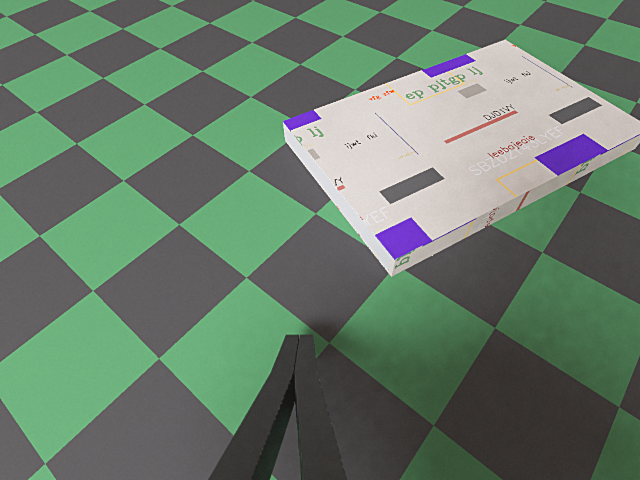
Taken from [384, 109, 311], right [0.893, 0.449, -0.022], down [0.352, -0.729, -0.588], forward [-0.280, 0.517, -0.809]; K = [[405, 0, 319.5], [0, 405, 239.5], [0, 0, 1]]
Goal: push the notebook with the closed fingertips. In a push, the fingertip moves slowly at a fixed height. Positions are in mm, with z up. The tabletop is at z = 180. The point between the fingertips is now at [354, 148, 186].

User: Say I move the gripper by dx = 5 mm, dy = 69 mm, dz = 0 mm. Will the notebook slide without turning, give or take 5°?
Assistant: Yes
